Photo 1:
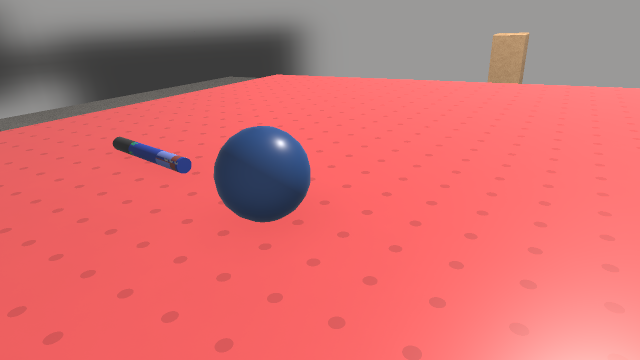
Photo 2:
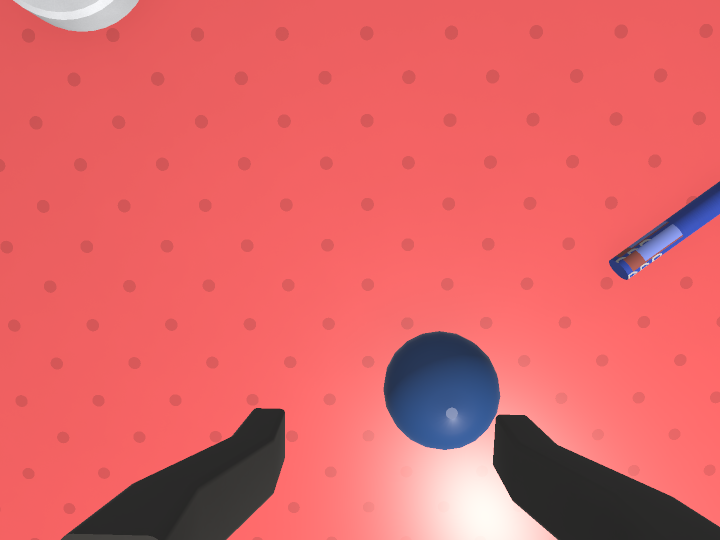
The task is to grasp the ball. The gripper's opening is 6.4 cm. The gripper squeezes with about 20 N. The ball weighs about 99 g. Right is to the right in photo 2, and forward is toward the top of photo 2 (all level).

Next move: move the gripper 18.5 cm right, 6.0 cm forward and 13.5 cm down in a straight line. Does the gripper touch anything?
No.
